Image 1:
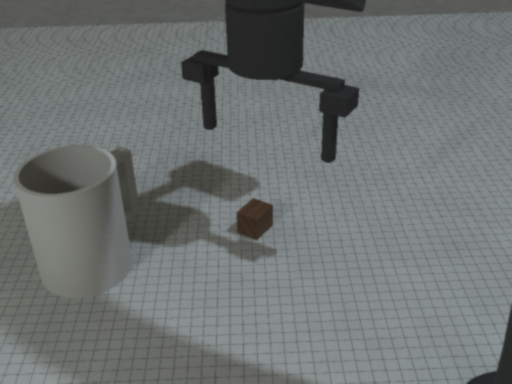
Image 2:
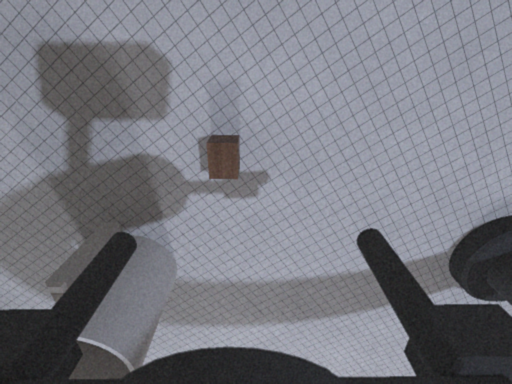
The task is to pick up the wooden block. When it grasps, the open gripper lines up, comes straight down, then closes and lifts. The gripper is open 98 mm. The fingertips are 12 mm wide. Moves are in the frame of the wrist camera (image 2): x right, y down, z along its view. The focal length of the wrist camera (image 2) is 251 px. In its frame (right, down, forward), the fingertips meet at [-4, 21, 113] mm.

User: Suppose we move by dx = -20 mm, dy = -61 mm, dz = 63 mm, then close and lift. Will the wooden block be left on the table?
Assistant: Yes.

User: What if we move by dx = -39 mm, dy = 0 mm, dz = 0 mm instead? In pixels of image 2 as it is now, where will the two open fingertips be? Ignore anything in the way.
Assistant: [51, 239] and [267, 236]

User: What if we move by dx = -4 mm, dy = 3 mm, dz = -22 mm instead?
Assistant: [99, 260] and [367, 256]

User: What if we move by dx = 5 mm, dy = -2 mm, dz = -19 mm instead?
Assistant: [127, 243] and [389, 239]

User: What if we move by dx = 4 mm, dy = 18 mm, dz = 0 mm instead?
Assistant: [147, 278] and [364, 275]
